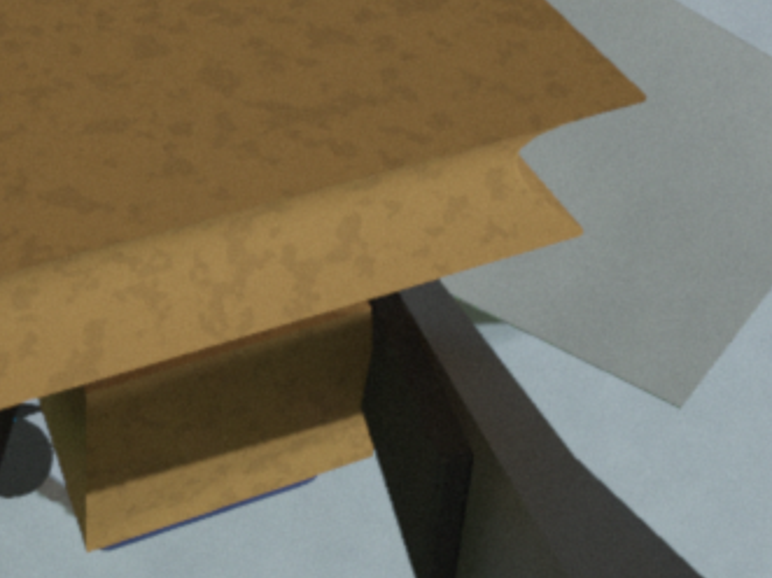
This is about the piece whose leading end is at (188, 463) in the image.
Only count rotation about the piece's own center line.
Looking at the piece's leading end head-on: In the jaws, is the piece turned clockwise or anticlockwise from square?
clockwise
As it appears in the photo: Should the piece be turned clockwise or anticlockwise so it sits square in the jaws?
clockwise
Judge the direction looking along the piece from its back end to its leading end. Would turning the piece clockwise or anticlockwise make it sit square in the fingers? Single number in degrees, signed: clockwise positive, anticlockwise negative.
20
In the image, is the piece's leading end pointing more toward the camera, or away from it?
away
